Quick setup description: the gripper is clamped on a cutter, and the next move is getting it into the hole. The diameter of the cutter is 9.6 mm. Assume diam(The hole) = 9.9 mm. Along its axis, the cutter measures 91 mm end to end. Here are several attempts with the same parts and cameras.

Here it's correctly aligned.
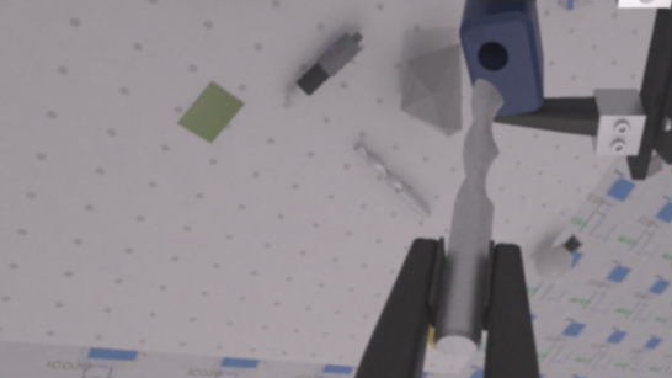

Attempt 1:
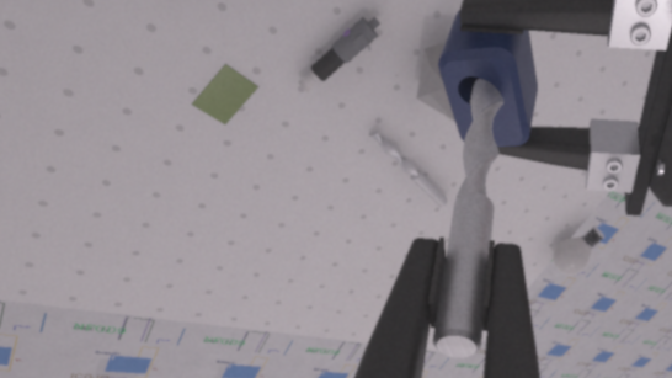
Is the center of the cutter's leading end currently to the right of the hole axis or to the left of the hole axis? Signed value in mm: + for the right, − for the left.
4.1
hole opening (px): (474, 91)

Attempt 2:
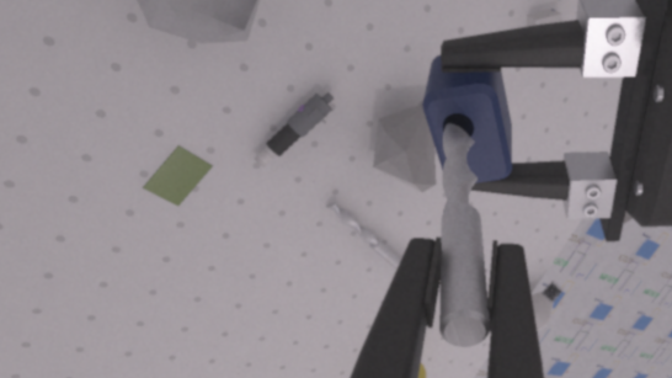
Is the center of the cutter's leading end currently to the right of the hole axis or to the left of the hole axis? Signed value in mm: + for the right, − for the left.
0.3
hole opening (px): (458, 127)

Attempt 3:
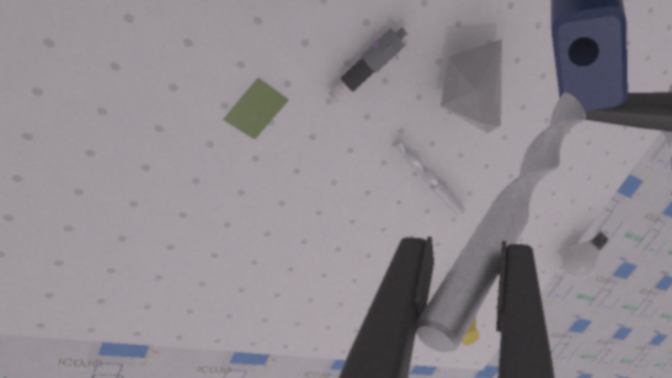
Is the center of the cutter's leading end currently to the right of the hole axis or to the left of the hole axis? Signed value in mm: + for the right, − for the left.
-3.8
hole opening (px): (583, 52)
